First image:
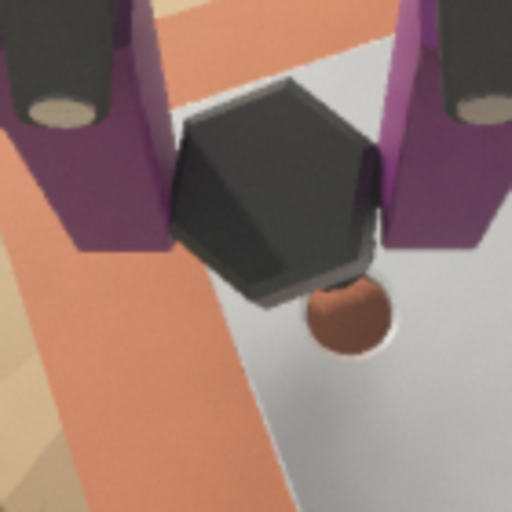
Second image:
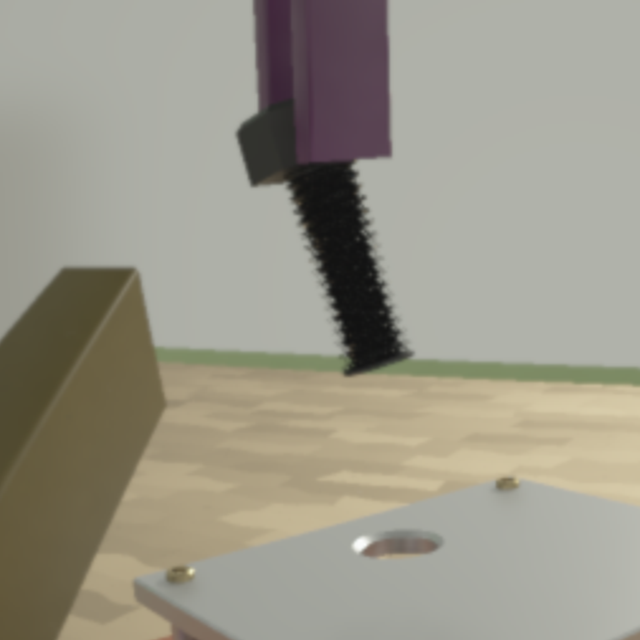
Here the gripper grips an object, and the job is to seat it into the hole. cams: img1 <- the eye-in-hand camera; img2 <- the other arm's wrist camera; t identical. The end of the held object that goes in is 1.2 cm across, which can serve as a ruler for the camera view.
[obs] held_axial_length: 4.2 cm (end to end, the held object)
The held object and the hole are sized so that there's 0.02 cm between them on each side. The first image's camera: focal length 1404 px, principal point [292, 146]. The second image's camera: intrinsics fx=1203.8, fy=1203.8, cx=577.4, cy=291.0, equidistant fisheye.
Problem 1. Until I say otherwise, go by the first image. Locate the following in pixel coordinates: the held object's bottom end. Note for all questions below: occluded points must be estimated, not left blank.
[329, 244]

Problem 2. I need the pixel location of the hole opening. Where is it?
[349, 310]

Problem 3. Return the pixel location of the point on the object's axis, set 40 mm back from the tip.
[270, 188]

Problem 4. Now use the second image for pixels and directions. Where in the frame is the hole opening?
[398, 543]

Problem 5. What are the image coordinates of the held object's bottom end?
[379, 366]

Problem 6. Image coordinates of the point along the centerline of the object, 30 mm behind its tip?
[321, 178]

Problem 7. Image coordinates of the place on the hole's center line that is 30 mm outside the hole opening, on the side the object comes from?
[384, 352]

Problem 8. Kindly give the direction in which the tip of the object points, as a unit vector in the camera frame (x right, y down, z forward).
[0.29, 0.95, 0.04]

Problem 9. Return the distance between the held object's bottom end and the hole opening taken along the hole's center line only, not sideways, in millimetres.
27 mm

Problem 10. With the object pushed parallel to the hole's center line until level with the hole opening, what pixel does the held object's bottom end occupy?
[392, 537]

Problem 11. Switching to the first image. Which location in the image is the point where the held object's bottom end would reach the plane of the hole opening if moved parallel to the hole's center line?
[322, 310]

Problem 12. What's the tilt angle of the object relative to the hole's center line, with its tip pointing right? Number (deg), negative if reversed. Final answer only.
+8

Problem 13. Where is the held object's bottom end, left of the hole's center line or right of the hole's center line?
Left

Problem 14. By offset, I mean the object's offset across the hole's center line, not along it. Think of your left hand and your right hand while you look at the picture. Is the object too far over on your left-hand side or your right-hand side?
It's too far over on the left-hand side.

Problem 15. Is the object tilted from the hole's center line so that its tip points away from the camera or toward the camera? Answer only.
Away

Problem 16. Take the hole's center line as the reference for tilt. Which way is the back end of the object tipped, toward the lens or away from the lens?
Toward the lens
